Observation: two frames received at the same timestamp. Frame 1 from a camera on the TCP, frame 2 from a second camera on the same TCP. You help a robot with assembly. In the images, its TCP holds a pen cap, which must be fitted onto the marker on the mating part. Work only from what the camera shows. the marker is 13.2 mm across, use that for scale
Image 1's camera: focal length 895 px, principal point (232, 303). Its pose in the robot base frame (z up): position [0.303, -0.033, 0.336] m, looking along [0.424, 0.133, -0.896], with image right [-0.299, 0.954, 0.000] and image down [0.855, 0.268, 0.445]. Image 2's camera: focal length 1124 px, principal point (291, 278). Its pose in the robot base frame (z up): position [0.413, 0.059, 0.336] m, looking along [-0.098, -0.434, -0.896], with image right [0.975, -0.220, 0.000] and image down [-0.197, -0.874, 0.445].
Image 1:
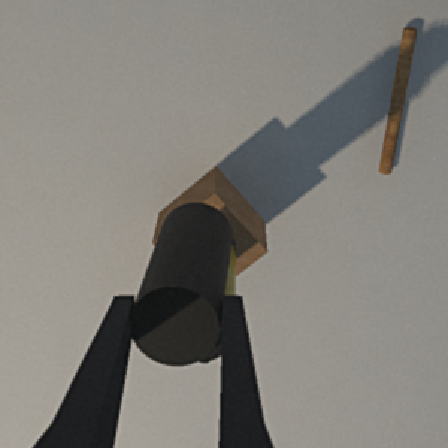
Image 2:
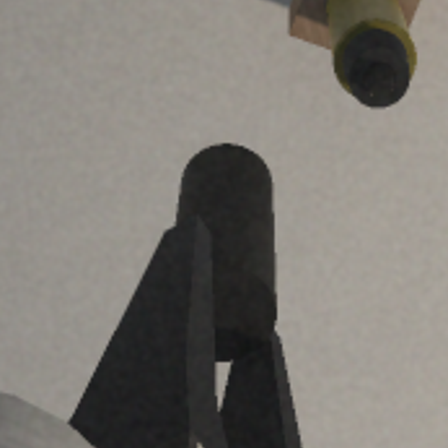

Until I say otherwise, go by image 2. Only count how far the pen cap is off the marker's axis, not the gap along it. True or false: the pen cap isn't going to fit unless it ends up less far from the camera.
True
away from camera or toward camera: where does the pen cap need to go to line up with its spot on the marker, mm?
toward camera, 17 mm
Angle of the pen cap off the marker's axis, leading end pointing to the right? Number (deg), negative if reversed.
-1.5
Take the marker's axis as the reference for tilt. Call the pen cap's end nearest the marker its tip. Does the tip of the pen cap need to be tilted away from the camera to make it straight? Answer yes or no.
yes
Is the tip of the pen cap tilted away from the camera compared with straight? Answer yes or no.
no
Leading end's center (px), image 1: (197, 236)
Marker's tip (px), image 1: (204, 357)
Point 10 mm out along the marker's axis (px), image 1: (202, 377)
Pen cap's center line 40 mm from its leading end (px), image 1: (178, 310)
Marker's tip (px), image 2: (382, 90)
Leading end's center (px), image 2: (227, 185)
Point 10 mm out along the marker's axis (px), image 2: (386, 107)
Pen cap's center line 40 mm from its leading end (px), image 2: (221, 290)
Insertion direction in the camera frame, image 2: [0.00, -0.44, 0.90]
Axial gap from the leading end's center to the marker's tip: 1 mm
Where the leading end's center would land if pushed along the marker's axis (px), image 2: (227, 183)
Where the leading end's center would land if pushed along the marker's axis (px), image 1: (197, 234)
